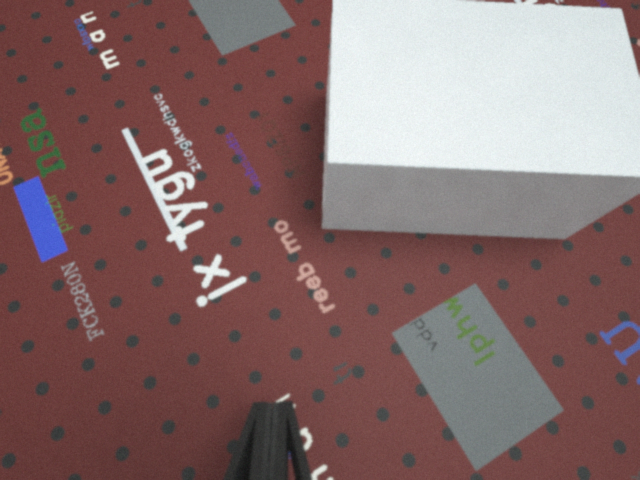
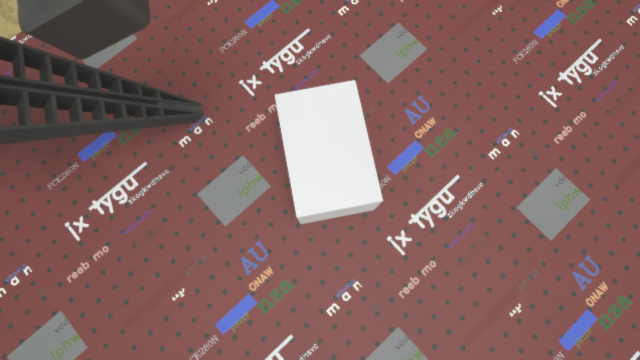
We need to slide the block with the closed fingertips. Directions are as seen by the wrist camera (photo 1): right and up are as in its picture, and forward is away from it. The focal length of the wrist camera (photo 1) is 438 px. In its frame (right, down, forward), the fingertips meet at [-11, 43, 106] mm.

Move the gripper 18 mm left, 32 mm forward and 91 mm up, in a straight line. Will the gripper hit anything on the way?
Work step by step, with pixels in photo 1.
Path of the gripper's tip: [274, 419] to [229, 87]
Height above the table: 13 mm to 13 mm
Nothing is in the way.
Answer: No.

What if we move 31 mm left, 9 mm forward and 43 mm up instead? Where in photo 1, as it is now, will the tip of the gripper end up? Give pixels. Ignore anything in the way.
[159, 242]
